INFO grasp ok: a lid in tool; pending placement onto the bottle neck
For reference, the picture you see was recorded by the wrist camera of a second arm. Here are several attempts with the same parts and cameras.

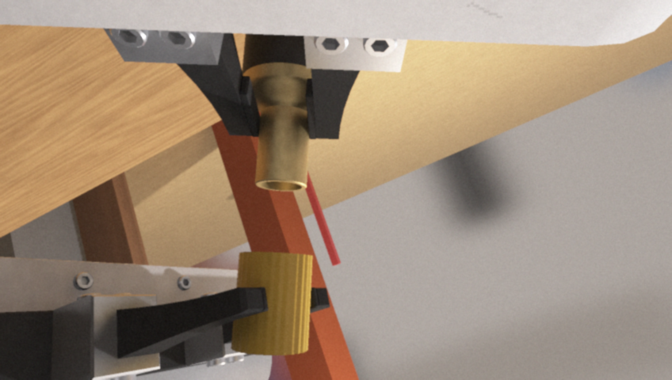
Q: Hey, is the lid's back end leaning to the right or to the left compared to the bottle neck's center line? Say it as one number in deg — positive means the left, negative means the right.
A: 0
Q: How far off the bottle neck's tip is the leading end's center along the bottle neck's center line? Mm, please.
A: 17.4 mm

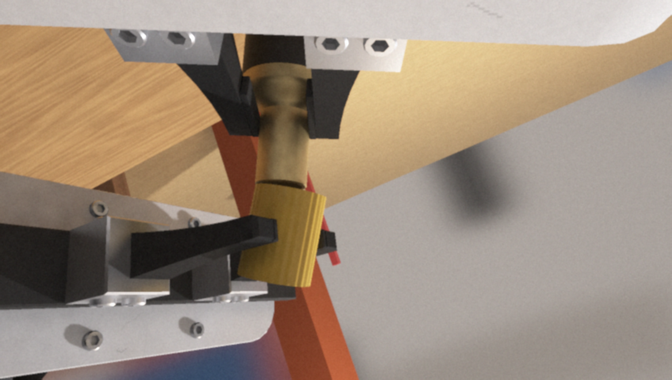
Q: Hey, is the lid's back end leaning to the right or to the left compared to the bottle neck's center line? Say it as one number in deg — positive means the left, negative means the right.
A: +7
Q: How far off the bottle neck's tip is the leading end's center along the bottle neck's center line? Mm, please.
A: 1.6 mm

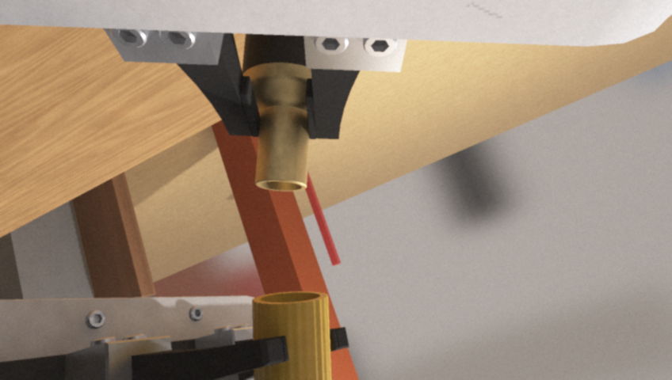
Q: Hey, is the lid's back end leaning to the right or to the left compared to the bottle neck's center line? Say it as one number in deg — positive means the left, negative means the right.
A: -5
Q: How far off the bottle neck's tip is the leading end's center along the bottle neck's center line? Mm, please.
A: 27.4 mm

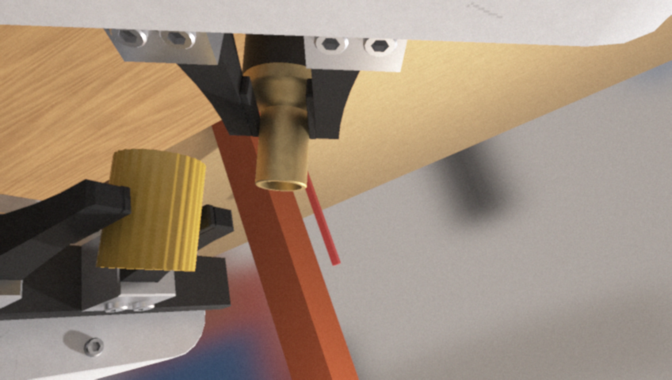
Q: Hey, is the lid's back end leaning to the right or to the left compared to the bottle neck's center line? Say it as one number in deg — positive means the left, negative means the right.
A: 0
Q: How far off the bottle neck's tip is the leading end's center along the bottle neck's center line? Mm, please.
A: 0.1 mm

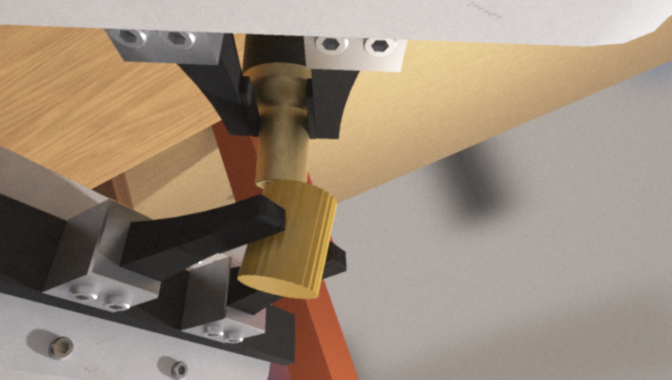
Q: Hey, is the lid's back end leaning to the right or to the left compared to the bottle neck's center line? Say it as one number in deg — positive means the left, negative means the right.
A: +10
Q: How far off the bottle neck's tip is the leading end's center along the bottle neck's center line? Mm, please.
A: 3.8 mm

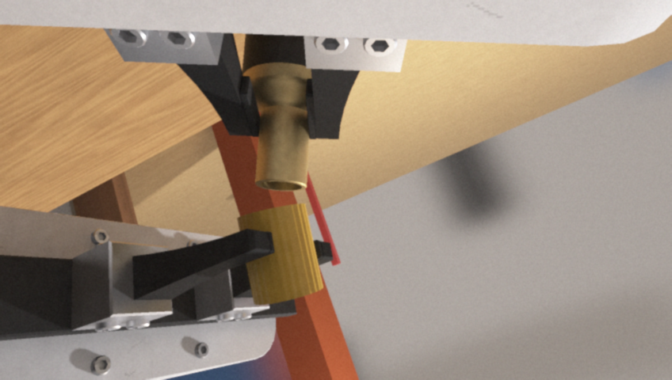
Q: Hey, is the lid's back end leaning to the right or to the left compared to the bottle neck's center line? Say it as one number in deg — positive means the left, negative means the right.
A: -16
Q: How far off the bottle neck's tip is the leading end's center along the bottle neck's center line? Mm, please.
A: 6.0 mm

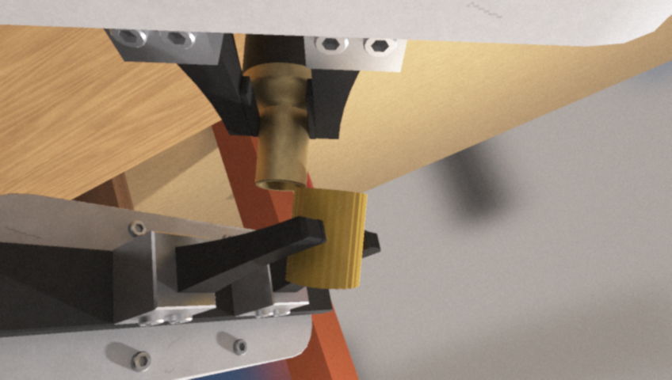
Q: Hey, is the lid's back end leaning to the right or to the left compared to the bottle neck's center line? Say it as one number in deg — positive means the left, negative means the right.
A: +2
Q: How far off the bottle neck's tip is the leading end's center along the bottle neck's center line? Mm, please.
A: 1.6 mm

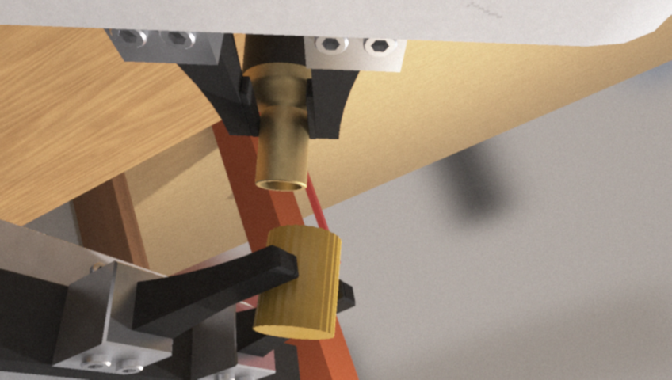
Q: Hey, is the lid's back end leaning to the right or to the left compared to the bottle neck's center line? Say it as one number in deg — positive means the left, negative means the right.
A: +4
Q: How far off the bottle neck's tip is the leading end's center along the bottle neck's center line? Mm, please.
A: 13.4 mm
